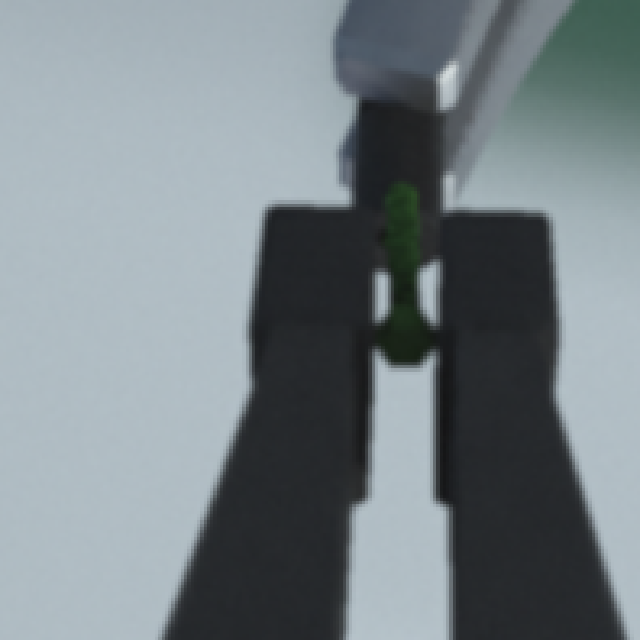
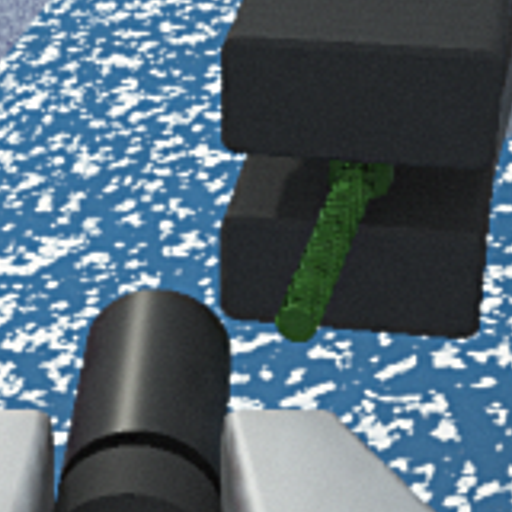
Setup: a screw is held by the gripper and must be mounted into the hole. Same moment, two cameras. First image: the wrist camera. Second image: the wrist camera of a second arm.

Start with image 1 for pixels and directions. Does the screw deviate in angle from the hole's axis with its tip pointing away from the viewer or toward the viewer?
away
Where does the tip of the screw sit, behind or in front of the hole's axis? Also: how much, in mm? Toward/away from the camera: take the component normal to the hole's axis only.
in front, 9.1 mm
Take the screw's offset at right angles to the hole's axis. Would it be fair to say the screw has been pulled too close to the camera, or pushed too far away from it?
pulled
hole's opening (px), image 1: (396, 243)
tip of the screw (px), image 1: (401, 195)
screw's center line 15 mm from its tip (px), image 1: (403, 280)
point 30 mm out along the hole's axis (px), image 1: (388, 477)
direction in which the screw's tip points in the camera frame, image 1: [-0.09, -0.56, 0.83]
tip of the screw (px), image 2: (295, 325)
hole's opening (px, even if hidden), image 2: (159, 349)
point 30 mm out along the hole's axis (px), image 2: (183, 156)
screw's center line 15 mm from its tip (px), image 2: (339, 220)
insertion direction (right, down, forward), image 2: [-0.08, 0.54, -0.84]
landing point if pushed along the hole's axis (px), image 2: (295, 347)
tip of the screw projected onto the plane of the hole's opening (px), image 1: (402, 176)
